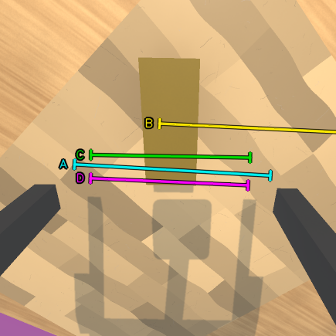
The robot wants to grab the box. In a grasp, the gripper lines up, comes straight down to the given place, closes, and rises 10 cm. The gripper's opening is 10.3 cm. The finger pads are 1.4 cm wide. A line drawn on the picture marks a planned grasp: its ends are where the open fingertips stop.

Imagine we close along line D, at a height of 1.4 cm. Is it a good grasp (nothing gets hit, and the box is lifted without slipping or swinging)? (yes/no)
no
